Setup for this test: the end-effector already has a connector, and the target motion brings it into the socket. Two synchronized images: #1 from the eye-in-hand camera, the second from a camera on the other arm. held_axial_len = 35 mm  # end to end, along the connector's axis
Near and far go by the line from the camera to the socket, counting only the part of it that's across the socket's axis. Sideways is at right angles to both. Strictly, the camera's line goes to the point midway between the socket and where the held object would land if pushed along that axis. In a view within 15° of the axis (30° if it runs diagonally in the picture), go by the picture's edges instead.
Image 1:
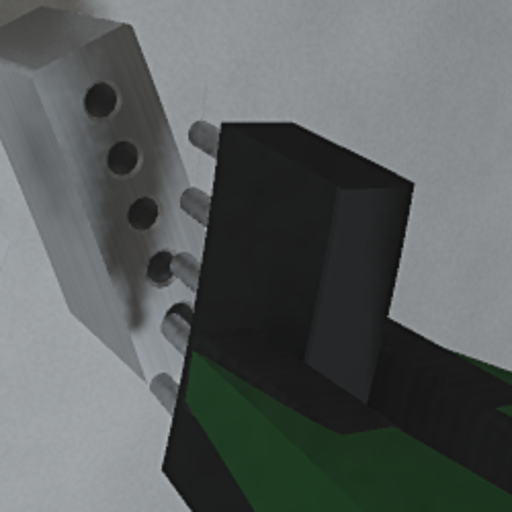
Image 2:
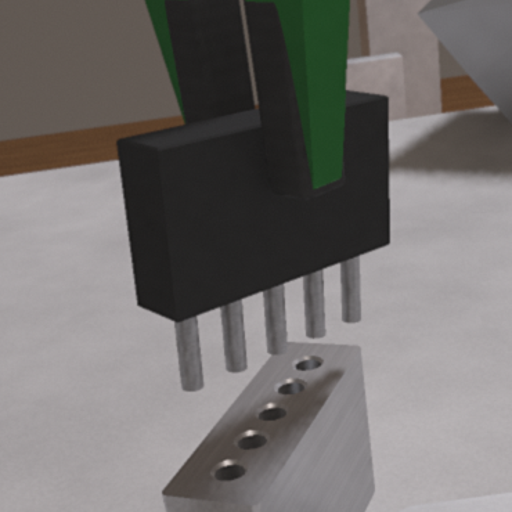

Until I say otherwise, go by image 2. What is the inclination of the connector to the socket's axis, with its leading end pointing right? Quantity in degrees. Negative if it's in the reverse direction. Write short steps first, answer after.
Leading end at (277, 350)
30 mm back along its center line: (264, 153)
If it were straight, that would be at (249, 155)
The difference has a component of 15.5 px right
At about 7.27 px/mm, that's 15.5 / 7.27 = 2.1 mm
Its tail end leans asin(2.1 / 30) = 4° that way, so its leading end points left
Final answer: -4
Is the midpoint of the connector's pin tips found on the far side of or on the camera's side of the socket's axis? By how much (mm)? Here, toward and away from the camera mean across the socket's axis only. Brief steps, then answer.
Image 2: leading end at (277, 350), socket at (272, 411)
Image 1: leading end at (181, 264), socket at (144, 214)
Let g be the gap along the axis, d the offset away from image 2's camera, and s the offset to the right in image 2
s ≈ 2.2 mm
In image 2 it looks 9.0 mm out along the axis: 0.87 g + 0.49 d = 9.0
In image 1 it looks 7.0 mm out along the axis: 0.51 g + 0.85 d - 0.15 s = 7.0
Solving: g = 8.3 mm, d = 3.7 mm
Final answer: Far side, 3.7 mm
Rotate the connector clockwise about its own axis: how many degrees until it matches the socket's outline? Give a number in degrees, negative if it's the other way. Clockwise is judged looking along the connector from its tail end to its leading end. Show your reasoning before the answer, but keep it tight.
Across its leading end, its midline runs from (184, 390) to (358, 316)
Matched to the socket, that would run from (230, 403) to (316, 308)
So it's rolled about 27° clockwise
Final answer: -27
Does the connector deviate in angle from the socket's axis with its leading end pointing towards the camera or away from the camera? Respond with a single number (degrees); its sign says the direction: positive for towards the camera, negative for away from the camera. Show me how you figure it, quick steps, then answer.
If it were straight, the connector would be seen about 64° from end-on
It's seen about 66° from end-on
Its tail end leans 66 - 64 = 2° away from the camera, so its leading end points towards the camera
Final answer: 2
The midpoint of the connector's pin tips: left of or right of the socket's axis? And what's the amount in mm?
Right, 2.2 mm
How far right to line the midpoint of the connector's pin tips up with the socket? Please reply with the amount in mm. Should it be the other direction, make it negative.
-2.2
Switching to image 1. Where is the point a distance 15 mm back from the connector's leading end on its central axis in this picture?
(238, 313)
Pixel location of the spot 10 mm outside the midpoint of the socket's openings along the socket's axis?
(181, 236)
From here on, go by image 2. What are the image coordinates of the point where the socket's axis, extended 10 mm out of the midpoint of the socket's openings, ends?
(263, 352)
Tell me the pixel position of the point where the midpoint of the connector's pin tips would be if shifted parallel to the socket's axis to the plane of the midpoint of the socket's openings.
(284, 398)
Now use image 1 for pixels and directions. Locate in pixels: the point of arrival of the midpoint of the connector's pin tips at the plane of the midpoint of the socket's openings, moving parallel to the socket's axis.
(152, 245)
